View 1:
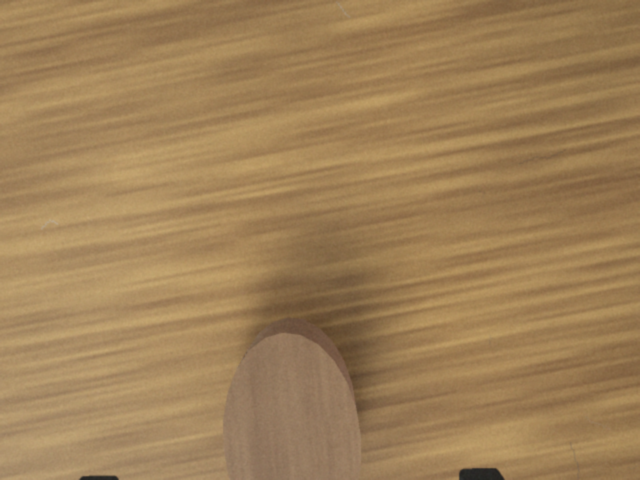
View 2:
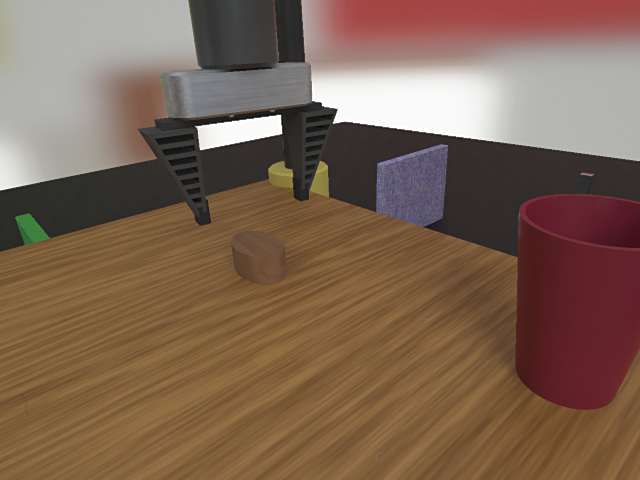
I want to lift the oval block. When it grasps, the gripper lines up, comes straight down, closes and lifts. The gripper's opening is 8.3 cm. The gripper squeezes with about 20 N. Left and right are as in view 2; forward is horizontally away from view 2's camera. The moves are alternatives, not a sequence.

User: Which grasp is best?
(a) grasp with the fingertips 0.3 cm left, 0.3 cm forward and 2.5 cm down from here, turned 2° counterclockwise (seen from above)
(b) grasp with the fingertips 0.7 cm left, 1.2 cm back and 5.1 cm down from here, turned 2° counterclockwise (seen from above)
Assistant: (b)

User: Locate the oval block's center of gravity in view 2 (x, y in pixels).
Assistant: (258, 256)

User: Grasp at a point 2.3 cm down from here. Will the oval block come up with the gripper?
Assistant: No

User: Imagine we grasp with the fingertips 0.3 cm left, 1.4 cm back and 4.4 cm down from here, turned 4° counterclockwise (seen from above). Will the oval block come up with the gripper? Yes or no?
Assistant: Yes

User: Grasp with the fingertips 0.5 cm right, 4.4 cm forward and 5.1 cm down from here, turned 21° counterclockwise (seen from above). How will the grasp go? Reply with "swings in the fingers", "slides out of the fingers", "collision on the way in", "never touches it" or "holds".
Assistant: collision on the way in

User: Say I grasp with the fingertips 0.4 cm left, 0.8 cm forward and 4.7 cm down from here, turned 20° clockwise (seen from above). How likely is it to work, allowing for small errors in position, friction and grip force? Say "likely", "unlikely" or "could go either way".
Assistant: likely

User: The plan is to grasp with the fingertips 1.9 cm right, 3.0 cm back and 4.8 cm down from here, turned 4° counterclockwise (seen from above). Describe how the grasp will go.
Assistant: It slips out as the fingers close.

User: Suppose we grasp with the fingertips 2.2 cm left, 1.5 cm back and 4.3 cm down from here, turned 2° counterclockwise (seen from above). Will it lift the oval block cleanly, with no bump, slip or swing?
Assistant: No.
